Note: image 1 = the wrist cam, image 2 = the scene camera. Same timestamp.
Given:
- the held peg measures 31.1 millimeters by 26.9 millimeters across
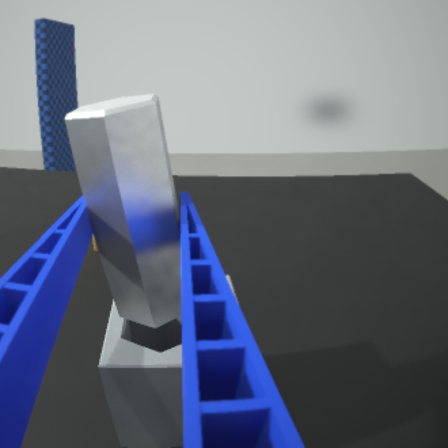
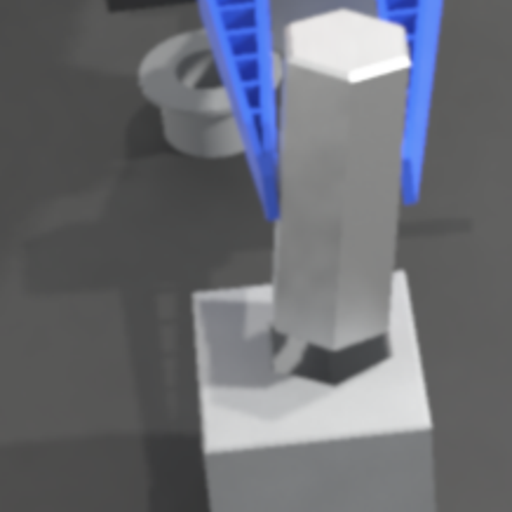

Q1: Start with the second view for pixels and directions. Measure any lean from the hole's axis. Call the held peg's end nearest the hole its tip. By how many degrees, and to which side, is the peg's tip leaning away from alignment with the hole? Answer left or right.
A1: 7 degrees, left
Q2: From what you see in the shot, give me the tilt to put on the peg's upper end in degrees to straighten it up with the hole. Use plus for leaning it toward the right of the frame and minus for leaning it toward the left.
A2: -7°
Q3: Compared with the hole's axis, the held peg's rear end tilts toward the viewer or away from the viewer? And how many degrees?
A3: away, 4°
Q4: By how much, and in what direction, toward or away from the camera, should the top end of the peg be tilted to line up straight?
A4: 4° toward the camera
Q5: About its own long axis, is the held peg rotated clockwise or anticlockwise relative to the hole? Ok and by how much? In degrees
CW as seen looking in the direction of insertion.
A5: clockwise, 2°
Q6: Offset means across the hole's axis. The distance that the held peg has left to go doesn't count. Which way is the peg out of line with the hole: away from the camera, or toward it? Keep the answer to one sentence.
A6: It is out of line toward the camera.
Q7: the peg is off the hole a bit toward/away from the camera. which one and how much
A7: toward, 2 mm
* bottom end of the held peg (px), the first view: (157, 302)
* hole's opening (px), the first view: (160, 323)
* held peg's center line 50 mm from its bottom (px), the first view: (128, 181)
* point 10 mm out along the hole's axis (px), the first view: (159, 303)
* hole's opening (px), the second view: (328, 340)
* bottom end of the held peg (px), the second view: (329, 315)
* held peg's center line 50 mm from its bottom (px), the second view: (341, 137)
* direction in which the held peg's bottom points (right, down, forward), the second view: [-0.07, 0.85, 0.52]
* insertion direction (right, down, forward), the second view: [0.04, 0.81, 0.59]
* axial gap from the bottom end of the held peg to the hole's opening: 0.009 m
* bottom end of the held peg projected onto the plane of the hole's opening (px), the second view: (332, 344)
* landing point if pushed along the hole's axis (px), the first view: (159, 320)
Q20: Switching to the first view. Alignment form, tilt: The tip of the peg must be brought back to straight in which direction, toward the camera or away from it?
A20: The tip must be brought back 4° toward the camera.
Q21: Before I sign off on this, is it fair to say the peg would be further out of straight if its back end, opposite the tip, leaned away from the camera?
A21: No
